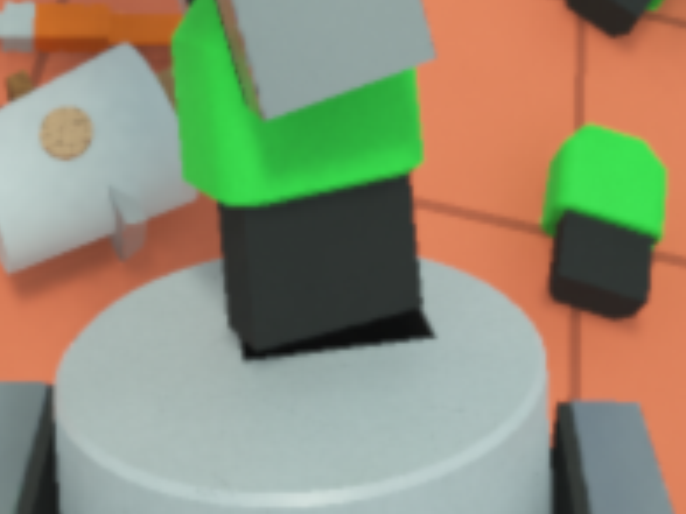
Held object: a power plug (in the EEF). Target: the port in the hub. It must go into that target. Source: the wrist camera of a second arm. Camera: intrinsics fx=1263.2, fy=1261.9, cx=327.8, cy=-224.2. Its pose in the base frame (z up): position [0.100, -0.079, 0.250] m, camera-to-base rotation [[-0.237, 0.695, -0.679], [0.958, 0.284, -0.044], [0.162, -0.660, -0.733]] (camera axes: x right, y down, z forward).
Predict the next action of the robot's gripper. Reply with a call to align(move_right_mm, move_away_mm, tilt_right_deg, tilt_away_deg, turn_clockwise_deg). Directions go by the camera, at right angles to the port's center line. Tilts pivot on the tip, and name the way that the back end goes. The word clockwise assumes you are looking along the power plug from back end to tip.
align(1.4, 2.5, 3, -7, 17)

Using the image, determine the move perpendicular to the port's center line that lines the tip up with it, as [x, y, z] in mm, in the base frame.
[-2.2, 1.2, -1.5]

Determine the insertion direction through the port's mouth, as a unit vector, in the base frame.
[0.65, 0.32, -0.69]
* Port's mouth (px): [330, 317]
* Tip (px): [315, 311]
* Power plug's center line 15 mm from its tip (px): [302, 161]
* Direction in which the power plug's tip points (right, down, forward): [0.09, 0.99, -0.07]
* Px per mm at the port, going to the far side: 4.6
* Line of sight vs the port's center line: 64°
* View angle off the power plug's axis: 71°
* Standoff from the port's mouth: 2 mm
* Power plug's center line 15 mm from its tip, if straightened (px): [309, 166]
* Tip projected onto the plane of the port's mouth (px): [316, 329]
